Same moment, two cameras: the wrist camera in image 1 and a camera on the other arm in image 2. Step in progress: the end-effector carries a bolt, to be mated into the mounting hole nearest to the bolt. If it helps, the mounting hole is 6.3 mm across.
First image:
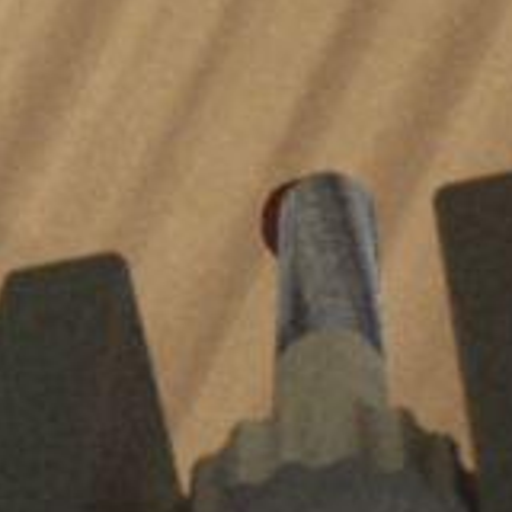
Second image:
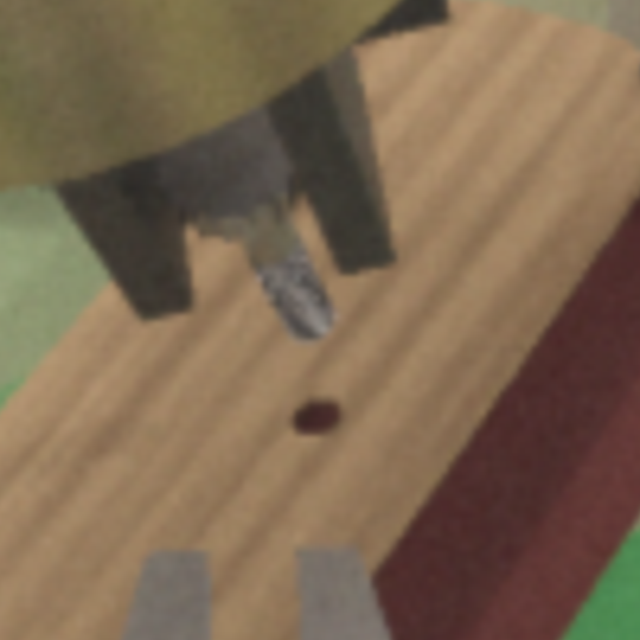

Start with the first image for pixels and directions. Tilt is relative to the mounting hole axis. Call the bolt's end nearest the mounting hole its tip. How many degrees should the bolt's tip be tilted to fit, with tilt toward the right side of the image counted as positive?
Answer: 2°

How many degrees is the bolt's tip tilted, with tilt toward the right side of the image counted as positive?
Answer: -2°

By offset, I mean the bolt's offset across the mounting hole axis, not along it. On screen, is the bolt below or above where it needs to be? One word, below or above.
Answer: above

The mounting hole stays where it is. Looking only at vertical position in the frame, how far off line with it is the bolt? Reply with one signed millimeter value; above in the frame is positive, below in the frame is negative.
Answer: +1.9 mm

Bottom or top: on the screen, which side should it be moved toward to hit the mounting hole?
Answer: bottom

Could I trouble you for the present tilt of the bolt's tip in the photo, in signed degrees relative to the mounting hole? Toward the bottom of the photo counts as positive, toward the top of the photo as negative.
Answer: -19°

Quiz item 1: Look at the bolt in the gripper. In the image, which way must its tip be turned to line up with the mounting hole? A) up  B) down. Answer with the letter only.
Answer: B

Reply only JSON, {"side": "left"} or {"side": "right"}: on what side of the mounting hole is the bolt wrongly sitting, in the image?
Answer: {"side": "right"}

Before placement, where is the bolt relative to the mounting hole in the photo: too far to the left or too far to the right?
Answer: It's too far to the right.

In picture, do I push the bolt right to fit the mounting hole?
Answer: No
